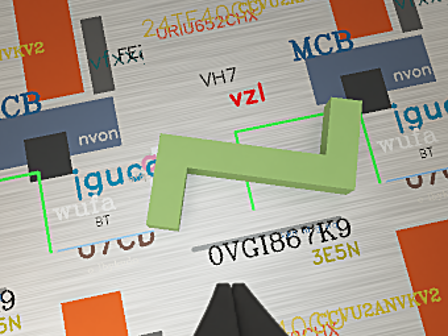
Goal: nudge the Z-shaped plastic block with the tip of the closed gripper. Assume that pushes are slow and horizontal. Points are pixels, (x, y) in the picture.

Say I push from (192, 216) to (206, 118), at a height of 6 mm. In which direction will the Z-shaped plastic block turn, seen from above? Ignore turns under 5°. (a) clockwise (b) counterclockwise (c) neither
a
